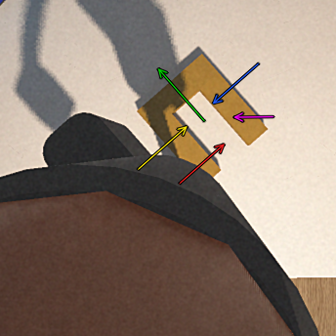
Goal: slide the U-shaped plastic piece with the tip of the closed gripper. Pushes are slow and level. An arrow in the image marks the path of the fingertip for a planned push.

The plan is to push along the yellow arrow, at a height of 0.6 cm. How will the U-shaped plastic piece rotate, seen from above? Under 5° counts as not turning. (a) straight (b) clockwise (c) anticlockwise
a
